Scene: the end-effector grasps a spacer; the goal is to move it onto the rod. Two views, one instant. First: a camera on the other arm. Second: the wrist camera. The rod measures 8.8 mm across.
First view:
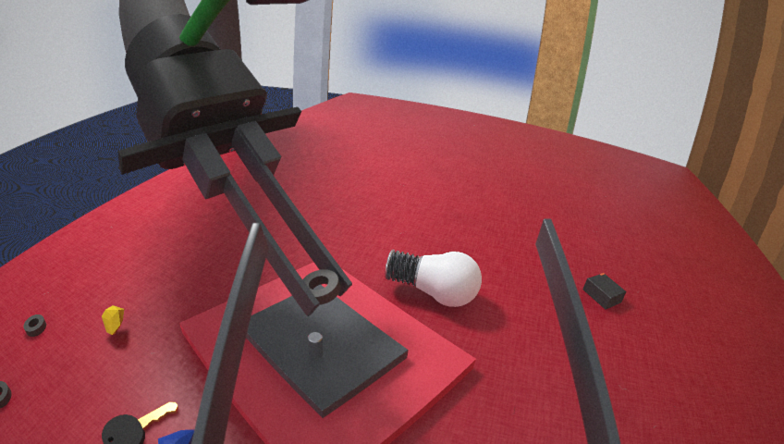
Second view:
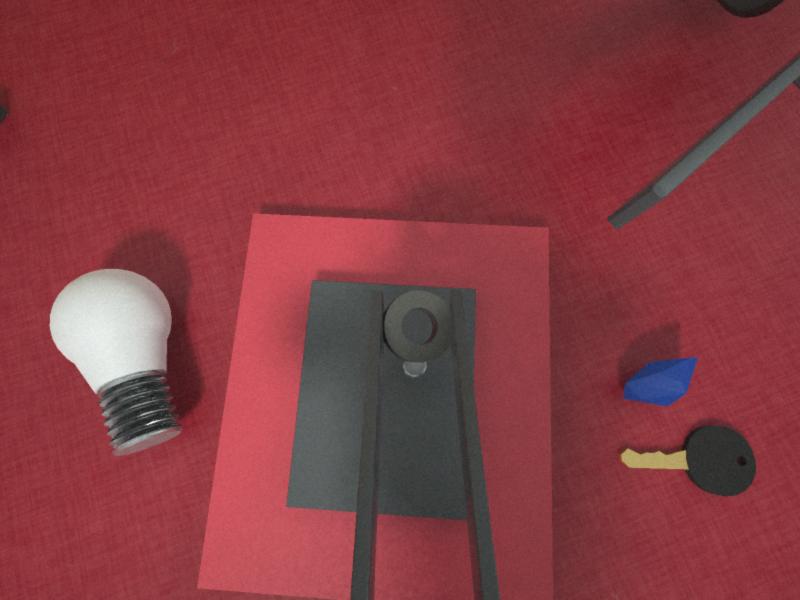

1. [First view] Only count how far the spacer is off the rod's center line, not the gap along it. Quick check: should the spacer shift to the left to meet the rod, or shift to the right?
It should shift to the left.
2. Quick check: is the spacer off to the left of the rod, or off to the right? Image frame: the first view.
It's off to the right.
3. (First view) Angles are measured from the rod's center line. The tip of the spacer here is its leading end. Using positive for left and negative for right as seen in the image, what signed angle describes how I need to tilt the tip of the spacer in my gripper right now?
14°
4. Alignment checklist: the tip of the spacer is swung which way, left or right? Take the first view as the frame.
right
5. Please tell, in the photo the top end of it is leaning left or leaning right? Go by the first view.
left
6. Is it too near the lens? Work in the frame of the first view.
Yes
